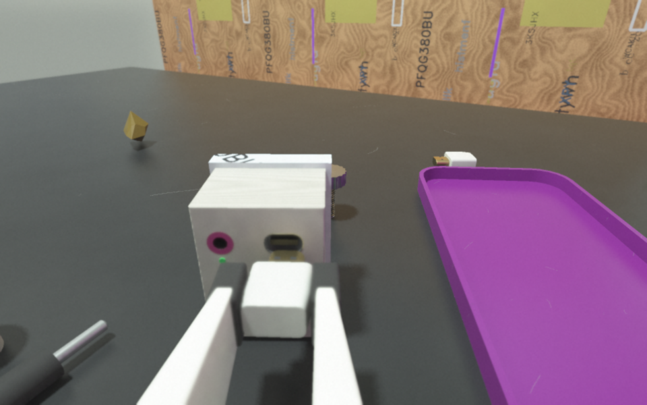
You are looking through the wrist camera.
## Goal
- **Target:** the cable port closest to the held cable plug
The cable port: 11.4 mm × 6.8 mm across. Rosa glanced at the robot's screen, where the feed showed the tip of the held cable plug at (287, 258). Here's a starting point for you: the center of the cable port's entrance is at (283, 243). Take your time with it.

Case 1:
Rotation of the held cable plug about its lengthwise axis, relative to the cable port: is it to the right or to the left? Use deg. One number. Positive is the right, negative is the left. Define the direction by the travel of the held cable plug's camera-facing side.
0.0
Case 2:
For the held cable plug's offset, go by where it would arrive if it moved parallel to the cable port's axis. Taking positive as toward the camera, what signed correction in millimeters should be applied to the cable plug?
+4.2 mm
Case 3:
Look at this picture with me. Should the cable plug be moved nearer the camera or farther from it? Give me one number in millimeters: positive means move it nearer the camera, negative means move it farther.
+4.2 mm
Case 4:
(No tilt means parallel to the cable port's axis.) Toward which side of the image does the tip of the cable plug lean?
Right
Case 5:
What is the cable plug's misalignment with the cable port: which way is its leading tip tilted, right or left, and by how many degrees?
Right, 1.8 degrees
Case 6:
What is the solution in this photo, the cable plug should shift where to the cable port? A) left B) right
A
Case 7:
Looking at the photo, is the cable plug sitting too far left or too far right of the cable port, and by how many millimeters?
Too far right, 1.9 mm
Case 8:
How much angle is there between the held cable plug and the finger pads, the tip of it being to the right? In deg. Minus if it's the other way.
2.1
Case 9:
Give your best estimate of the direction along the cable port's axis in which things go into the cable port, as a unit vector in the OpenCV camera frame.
[0.01, -0.45, 0.89]
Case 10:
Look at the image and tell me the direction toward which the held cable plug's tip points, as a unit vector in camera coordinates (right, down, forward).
[0.04, -0.42, 0.90]
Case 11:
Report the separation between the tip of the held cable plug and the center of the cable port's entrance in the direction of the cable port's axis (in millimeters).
1.3
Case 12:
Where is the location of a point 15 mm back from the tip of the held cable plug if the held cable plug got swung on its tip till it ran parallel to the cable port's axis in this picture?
(282, 291)
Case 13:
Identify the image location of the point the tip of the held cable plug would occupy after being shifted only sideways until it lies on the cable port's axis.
(283, 246)
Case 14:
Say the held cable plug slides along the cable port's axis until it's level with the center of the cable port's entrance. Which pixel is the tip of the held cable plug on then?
(288, 256)
